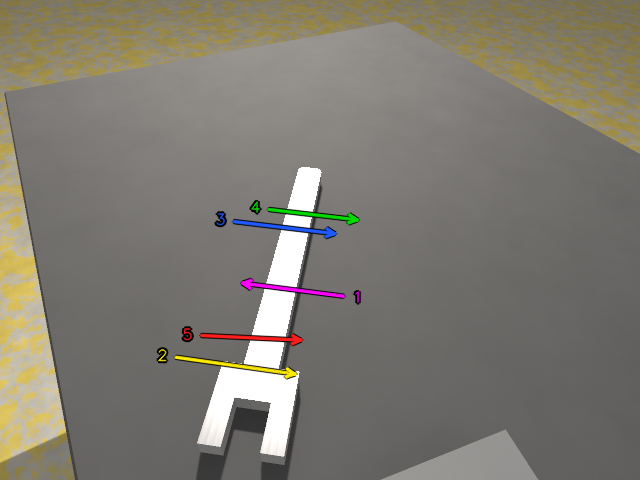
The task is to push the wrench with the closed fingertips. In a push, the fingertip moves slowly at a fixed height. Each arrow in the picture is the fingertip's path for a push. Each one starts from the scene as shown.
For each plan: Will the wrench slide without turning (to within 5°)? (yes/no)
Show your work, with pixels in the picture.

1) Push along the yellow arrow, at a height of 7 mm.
Center of mass: (282, 287)
Path: (176, 357) to (294, 374)
Looking along the push, its line passes 72 mm right of the center of mass.
Pushing on the right turns it counterclockwise.
Answer: no

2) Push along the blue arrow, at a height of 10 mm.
Center of mass: (282, 287)
Path: (234, 221) to (334, 233)
Looking along the push, its line passes 66 mm left of the center of mass.
Pushing on the left turns it clockwise.
Answer: no

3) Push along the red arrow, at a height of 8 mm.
Center of mass: (282, 287)
Path: (201, 335) to (300, 340)
Looking along the push, its line passes 48 mm right of the center of mass.
Pushing on the right turns it counterclockwise.
Answer: no
